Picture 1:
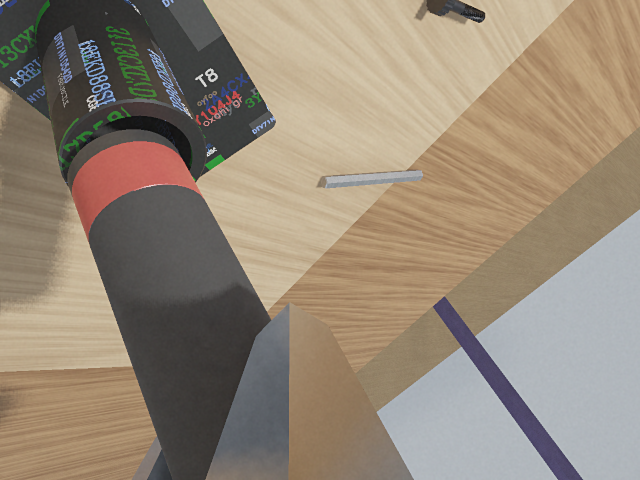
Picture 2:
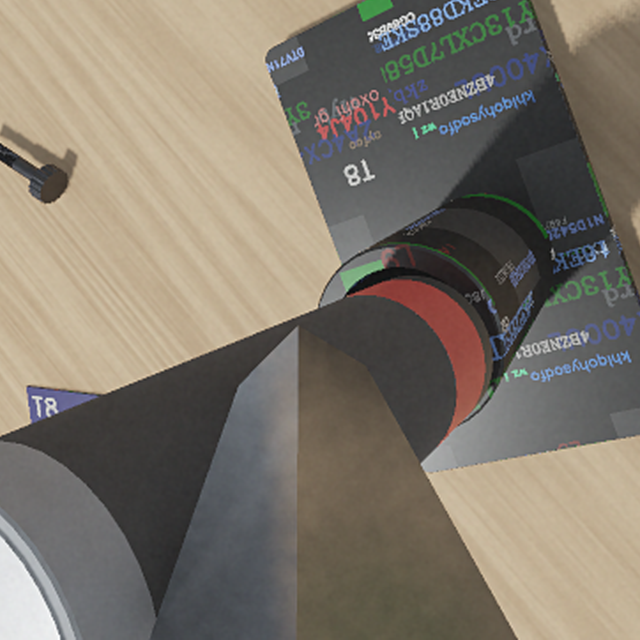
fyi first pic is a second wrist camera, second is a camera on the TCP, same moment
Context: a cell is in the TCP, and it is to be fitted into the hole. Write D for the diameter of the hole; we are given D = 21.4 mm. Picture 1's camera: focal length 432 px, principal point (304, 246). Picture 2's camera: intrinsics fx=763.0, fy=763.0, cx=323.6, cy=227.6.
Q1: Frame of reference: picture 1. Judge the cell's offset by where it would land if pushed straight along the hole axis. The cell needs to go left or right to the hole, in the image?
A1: Right

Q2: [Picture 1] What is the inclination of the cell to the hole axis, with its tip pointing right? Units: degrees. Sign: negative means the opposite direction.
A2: -5

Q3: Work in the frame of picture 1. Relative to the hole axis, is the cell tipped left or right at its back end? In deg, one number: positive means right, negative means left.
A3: +5

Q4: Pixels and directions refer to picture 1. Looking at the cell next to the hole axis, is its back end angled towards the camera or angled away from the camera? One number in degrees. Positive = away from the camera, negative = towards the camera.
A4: +4

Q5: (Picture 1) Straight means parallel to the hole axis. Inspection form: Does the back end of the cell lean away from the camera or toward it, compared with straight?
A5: The back end leans 4° away from the camera.

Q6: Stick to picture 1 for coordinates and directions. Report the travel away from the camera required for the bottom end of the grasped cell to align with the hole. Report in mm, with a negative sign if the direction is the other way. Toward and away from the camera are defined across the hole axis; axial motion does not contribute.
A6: +0.1

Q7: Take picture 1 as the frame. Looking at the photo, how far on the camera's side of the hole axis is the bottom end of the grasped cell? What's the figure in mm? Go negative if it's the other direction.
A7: +0.1
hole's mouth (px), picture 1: (139, 163)
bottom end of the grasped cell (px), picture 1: (127, 173)
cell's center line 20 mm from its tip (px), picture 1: (162, 250)
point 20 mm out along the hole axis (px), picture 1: (164, 235)
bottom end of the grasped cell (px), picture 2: (417, 351)
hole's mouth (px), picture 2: (404, 341)
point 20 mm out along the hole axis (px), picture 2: (350, 395)
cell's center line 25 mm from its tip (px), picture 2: (331, 408)
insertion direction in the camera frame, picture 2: [0.41, -0.18, 0.89]
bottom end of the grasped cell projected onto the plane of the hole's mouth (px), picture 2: (422, 346)
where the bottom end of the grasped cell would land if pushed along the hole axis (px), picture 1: (125, 165)

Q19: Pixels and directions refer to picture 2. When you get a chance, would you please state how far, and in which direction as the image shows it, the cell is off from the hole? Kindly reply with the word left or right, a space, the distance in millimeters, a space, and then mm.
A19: right 2.7 mm

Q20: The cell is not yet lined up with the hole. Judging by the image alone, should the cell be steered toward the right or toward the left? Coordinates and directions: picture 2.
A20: Toward the left

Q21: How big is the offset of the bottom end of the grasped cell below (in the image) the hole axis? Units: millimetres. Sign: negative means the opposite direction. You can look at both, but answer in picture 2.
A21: +0.3
